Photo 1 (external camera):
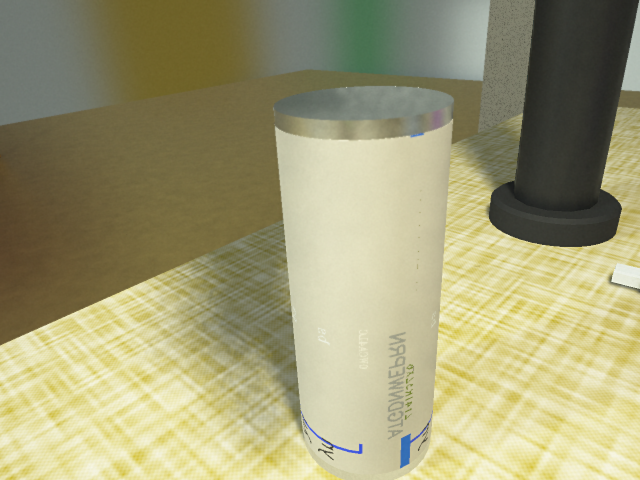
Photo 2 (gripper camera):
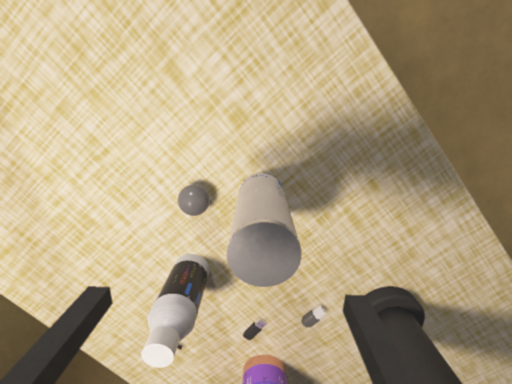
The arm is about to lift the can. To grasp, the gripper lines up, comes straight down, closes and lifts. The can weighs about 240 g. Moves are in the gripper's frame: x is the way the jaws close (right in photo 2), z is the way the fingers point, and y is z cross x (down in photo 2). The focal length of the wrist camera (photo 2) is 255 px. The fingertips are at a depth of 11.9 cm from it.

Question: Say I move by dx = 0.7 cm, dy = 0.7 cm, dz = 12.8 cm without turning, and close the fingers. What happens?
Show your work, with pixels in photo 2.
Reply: Open fingertips: (193, 205) and (306, 209)
Their height above the table: 6.6 cm
Way in: clear.
The fingers overlap it by 6.8 cm from their tips.
Width at the pads: 5.1 cm
Once gripped, the pads press on it about 15° from head-on.
Weight: about 240 g
Center of mass: (262, 216), 0.9 cm horizontally from the middle of where it's gripped
The pads can hold that.
Answer: It's held firmly, and lifts cleanly.

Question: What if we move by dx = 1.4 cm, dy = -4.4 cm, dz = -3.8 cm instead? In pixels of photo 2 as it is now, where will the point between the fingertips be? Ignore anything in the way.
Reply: (267, 267)

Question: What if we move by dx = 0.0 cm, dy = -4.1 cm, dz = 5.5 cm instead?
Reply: (237, 180)

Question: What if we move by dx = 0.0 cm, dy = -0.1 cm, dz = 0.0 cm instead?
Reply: (228, 295)

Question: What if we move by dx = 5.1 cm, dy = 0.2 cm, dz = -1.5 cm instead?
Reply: (348, 330)
